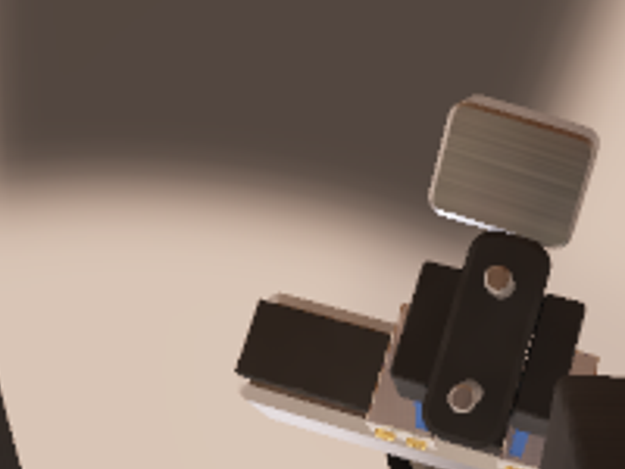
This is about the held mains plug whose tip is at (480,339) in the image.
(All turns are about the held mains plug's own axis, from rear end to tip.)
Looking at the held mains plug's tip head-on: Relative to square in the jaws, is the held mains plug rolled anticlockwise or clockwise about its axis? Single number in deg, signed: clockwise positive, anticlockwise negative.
+1
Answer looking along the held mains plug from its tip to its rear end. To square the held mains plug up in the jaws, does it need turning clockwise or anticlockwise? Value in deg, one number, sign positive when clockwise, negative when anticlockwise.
-1
